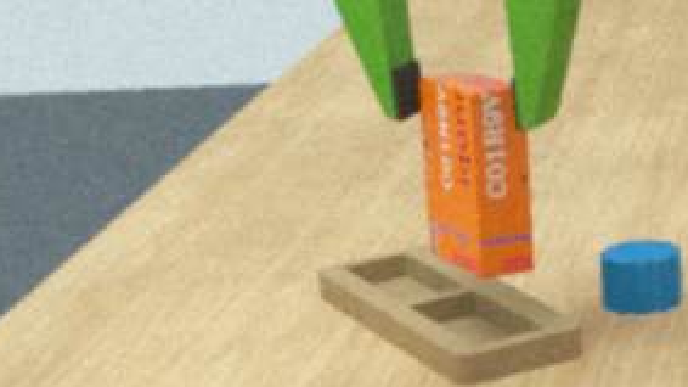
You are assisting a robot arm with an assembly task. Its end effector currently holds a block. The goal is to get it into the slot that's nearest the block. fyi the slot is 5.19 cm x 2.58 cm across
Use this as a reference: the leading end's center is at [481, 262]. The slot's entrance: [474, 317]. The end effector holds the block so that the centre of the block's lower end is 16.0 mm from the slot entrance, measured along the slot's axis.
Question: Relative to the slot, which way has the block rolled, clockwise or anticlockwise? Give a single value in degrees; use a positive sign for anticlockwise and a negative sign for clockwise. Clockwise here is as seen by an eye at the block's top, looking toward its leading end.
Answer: -3.5
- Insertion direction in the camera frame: [0.09, 0.87, 0.49]
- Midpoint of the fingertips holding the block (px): [470, 120]

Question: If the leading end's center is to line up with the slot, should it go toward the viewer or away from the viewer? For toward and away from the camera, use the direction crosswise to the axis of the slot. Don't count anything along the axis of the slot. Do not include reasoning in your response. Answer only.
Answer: Toward

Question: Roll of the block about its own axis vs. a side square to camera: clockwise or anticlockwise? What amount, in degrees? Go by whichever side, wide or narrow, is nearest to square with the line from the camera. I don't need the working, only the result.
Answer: 22.3° anticlockwise
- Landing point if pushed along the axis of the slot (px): [484, 308]

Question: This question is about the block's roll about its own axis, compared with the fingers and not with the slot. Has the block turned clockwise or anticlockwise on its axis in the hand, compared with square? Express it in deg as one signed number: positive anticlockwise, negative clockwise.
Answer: -29.1
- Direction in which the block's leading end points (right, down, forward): [0.07, 0.90, 0.43]

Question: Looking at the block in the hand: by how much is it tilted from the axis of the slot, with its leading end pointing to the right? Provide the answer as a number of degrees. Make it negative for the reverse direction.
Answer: -0.9

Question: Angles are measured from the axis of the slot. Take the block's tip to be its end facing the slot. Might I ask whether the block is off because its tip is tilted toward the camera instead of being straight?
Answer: Yes

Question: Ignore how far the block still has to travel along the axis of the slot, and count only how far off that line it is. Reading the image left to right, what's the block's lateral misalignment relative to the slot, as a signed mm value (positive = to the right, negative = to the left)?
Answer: +3.8 mm

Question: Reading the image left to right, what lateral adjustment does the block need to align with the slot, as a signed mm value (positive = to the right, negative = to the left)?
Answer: -3.8 mm
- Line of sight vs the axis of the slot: 71.6°
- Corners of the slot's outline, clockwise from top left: [407, 306], [473, 290], [544, 328], [474, 345]
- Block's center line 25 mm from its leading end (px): [476, 187]
